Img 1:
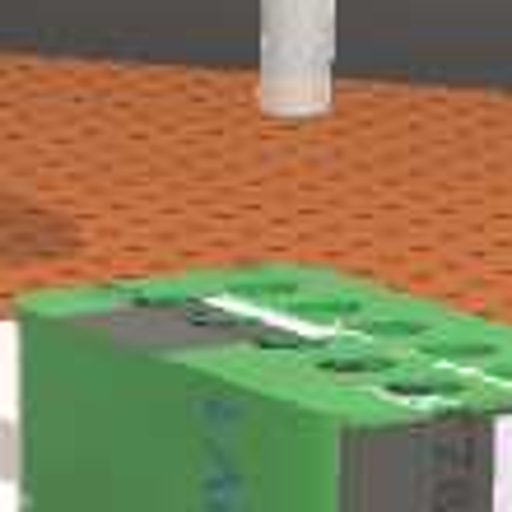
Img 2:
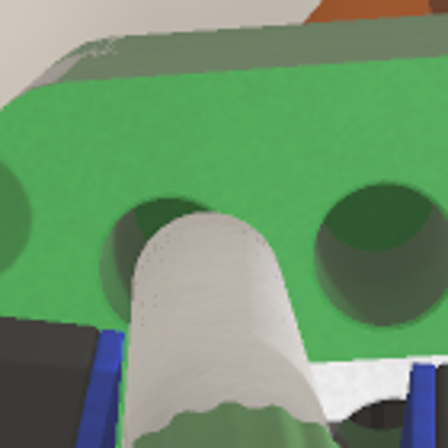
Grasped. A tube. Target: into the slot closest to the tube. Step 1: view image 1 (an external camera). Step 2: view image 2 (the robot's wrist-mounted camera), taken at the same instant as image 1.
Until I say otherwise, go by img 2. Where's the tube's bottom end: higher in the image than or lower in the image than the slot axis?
higher
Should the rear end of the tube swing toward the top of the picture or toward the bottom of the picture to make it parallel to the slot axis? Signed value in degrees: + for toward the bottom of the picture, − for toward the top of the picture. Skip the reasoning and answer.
1
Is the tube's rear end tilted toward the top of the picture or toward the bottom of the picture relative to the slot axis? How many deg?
1° up
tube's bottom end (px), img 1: x=293, y=109
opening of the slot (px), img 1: x=262, y=287
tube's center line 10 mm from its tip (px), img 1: x=296, y=44
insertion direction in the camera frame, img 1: [0.02, 0.93, 0.37]
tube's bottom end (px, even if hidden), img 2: x=207, y=285
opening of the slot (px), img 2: x=169, y=269
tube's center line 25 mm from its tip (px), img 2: x=213, y=337
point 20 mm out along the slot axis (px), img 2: x=155, y=307
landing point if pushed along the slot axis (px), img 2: x=220, y=234
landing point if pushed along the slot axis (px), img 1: x=291, y=290
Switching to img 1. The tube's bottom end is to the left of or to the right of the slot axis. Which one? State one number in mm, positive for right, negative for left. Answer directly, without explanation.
5
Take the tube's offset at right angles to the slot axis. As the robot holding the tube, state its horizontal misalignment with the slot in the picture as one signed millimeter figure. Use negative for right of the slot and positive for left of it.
-5 mm
